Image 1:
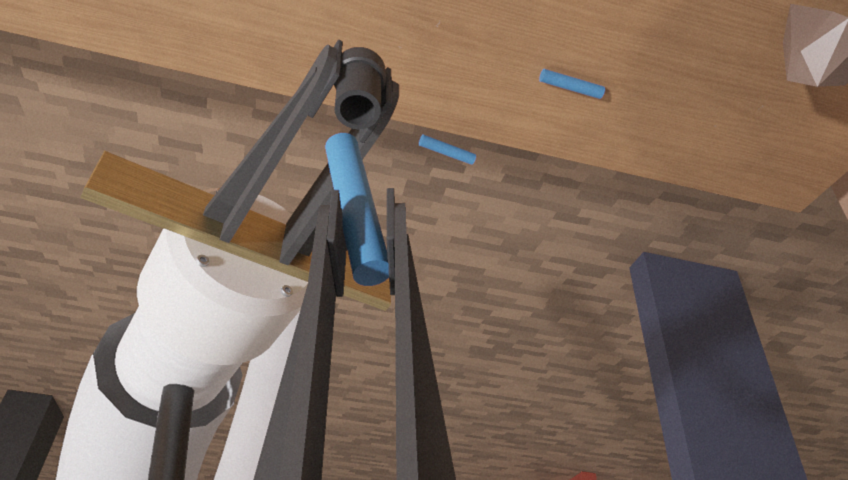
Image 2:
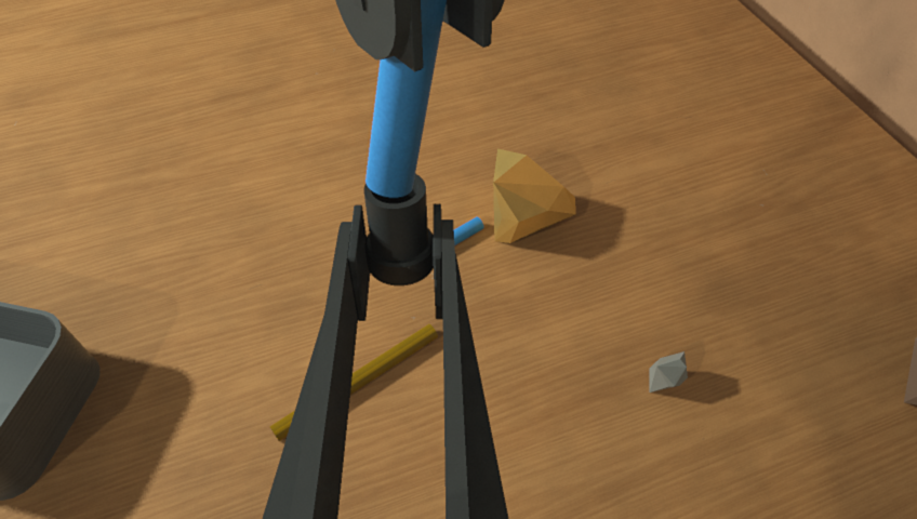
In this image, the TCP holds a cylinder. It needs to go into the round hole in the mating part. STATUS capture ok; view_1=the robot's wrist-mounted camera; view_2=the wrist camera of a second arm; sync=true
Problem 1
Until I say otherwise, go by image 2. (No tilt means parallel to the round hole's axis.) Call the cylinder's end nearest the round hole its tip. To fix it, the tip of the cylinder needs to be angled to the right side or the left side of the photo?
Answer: It needs to be angled to the right side.
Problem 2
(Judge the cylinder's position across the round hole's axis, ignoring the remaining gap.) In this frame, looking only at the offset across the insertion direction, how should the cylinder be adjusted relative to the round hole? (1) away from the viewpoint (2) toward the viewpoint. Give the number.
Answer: 1
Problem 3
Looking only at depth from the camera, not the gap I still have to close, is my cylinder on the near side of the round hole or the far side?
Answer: It's on the near side.
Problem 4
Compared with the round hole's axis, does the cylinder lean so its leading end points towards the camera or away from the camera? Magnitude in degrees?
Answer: 3° towards
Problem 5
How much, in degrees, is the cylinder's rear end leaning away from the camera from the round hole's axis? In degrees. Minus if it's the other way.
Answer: 3
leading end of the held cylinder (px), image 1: (341, 146)
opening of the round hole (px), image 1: (357, 110)
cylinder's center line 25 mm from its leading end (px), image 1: (355, 202)
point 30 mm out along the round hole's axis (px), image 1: (353, 172)
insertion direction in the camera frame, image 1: [-0.04, -0.71, 0.70]
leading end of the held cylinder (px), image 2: (389, 183)
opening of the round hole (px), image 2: (394, 188)
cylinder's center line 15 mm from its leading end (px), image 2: (399, 119)
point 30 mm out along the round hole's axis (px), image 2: (384, 67)
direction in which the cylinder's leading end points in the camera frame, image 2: [-0.19, 0.74, 0.64]
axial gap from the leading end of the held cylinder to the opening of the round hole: 8.5 mm
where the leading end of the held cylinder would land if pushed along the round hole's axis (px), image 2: (392, 213)
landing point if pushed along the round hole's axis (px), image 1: (343, 129)
